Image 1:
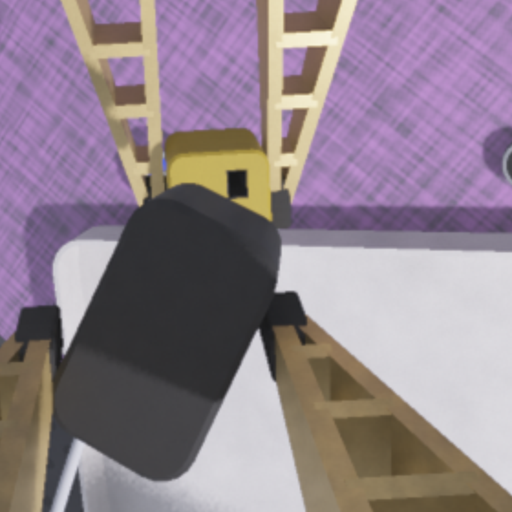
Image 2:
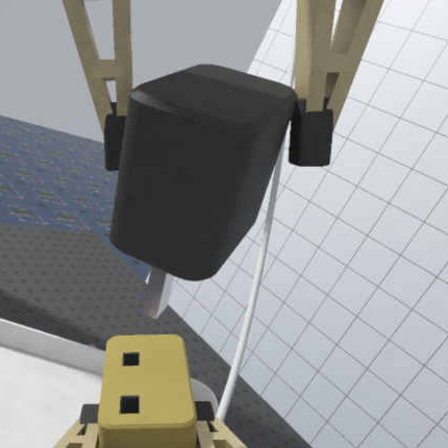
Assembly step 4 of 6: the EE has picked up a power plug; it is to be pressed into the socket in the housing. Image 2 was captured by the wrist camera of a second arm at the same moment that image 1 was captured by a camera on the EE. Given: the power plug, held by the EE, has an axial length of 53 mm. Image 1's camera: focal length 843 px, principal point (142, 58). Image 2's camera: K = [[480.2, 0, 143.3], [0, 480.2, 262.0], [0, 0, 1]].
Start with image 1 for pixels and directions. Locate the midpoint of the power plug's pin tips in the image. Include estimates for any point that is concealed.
(199, 276)
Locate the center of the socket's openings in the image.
(239, 225)
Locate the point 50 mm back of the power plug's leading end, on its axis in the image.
(162, 335)
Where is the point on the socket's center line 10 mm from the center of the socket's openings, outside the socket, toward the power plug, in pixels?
(244, 240)
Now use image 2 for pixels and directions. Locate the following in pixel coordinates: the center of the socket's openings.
(130, 380)
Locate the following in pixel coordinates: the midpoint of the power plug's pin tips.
(172, 289)
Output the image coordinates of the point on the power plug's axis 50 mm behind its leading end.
(219, 103)
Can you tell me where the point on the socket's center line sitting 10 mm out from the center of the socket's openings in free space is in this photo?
(129, 350)
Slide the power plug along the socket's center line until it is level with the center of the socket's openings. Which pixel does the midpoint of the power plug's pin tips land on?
(172, 378)
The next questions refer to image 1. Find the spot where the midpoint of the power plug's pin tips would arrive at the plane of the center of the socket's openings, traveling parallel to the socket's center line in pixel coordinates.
(191, 229)
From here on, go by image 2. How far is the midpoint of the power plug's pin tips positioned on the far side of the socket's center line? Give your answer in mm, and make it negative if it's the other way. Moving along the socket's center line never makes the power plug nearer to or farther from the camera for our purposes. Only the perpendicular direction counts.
0
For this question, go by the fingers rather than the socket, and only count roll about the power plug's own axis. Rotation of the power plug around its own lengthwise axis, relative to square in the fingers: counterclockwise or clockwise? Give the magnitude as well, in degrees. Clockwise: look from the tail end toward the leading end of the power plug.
clockwise, 29 degrees
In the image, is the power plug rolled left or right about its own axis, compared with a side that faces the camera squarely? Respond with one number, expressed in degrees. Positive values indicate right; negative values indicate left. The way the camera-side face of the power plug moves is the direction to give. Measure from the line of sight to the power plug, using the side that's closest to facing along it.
-17
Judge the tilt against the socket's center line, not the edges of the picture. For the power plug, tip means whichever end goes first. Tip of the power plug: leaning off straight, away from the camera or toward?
Away
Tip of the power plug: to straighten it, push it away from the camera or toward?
Toward
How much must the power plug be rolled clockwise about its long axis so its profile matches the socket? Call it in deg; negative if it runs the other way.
-28
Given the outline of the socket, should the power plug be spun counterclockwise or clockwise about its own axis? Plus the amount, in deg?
counterclockwise, 28 degrees
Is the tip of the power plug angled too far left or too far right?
Too far left
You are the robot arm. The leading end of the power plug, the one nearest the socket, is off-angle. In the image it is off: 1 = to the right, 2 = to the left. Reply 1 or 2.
2
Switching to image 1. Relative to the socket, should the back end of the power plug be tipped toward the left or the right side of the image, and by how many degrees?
Toward the right side, 7 degrees
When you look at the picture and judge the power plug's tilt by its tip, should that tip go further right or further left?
The tip should go further left.
